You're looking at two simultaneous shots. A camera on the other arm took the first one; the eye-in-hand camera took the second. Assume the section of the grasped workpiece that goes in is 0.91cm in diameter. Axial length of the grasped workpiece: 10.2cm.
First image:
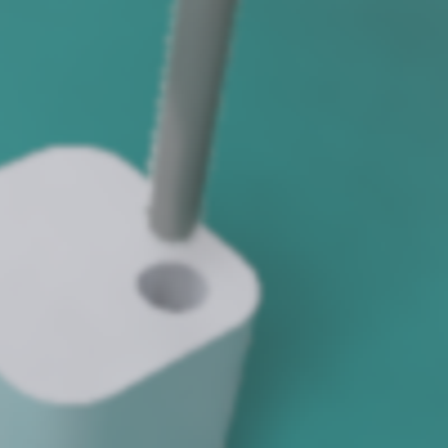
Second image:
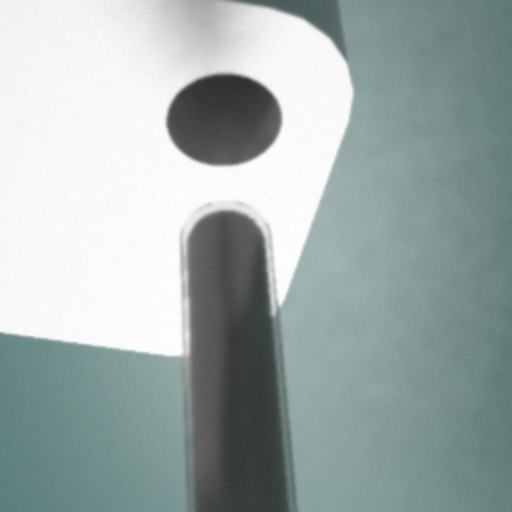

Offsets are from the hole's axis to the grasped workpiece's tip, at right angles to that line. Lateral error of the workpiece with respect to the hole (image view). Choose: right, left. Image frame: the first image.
Left

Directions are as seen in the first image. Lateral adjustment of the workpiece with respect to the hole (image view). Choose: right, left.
Right

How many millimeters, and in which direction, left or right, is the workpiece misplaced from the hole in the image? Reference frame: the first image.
2 mm, left

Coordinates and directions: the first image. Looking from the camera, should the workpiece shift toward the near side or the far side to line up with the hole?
Far side

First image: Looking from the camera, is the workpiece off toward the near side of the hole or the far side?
Near side
